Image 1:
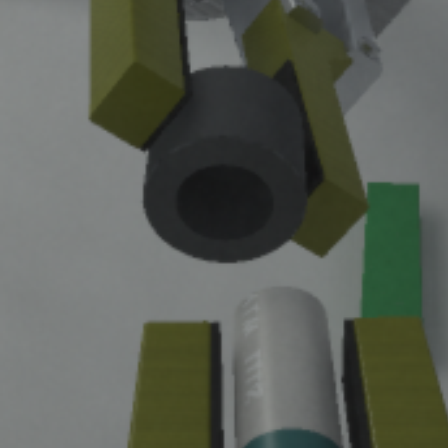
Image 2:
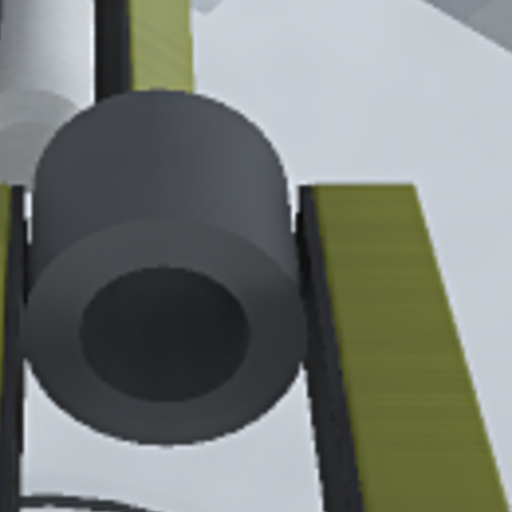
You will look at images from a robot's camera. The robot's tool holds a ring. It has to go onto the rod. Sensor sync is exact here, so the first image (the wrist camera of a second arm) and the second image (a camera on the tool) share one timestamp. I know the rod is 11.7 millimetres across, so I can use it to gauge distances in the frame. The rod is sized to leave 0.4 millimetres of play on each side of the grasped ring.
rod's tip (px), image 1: (279, 309)
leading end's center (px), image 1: (224, 203)
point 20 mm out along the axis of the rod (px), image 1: (271, 204)
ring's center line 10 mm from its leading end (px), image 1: (226, 154)
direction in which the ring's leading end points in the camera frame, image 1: [-0.04, 0.50, -0.87]
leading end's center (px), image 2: (159, 194)
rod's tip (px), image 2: (30, 157)
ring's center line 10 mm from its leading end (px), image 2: (162, 279)
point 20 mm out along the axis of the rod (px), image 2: (22, 326)
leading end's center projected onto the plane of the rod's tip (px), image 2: (155, 125)
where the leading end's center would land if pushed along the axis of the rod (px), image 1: (225, 252)

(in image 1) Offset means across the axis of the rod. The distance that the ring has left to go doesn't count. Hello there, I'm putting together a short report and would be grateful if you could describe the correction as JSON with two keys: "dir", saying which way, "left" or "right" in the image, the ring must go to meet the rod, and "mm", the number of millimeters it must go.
{"dir": "right", "mm": 6}

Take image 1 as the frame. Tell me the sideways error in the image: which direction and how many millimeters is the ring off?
Left, 6 mm

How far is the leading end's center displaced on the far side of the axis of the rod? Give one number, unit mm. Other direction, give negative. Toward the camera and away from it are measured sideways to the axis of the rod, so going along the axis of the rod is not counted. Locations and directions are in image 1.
-10

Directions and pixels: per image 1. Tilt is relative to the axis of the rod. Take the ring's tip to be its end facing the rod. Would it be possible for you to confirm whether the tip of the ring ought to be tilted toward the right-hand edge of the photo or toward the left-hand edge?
It ought to be tilted toward the right-hand edge.

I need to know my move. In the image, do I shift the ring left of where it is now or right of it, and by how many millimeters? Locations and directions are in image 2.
Left of it, 11 mm

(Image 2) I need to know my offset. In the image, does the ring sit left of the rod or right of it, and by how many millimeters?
Right of it, 11 mm

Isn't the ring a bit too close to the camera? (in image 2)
Yes

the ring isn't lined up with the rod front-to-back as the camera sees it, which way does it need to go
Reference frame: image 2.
back, away from the camera
